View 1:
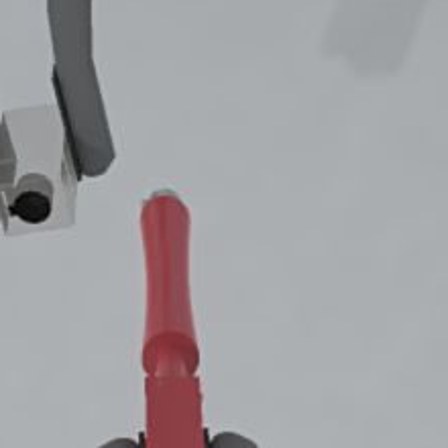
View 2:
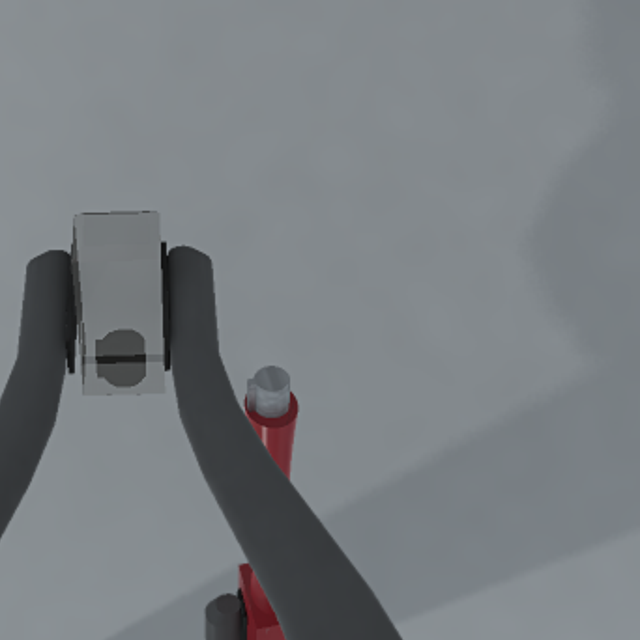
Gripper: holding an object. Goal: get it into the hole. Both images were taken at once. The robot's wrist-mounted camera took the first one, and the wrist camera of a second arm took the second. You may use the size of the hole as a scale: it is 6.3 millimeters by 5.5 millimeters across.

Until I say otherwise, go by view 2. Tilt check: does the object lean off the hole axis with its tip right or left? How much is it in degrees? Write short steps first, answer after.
Tip at [271, 378]
50 mm back along its center line: [266, 601]
If it were straight, that would be at [261, 599]
The difference has a component of 4.7 px right
At about 6.4 px/mm, that's 4.7 / 6.4 = 0.7 mm
Its back end leans asin(0.7 / 50) = 1° that way, so its tip points left
Answer: 1° left
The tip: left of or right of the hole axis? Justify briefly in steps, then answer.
Tip at [271, 378], hole at [124, 371]
Gap along the axis ≈ 3.0 mm
Pushed straight in, it lands at [272, 362]
Its miss has a component of 147.9 px right
Scale that way ≈ 7.76 px/mm
Offset = 147.9 / 7.76 = 19.1 mm
Answer: right
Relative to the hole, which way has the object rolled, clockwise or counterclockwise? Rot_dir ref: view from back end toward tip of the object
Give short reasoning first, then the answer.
Across its tip, its midline runs from [251, 381] to [292, 374]
Matched to the hole, that would run from [250, 379] to [293, 377]
So it's rolled about 10° clockwise
Answer: clockwise
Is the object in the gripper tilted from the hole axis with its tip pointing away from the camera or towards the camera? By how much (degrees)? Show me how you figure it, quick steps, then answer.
Tip at [271, 378]
50 mm back along its center line: [266, 601]
If it were straight, that would be at [261, 599]
The difference has a component of 1.8 px towards the camera
At about 5.53 px/mm, that's 1.8 / 5.53 = 0.3 mm
Its back end leans asin(0.3 / 50) = 0° that way
Answer: 0°
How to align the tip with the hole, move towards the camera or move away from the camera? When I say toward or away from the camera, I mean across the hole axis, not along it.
towards
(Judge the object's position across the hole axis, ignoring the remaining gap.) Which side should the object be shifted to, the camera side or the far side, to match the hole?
The camera side, 1.6 mm.
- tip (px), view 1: [164, 202]
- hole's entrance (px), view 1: [32, 207]
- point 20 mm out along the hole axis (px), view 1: [22, 287]
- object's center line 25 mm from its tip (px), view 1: [168, 304]
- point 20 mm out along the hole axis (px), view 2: [131, 472]
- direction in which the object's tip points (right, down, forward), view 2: [-0.03, -0.77, -0.63]
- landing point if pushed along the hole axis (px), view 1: [164, 191]
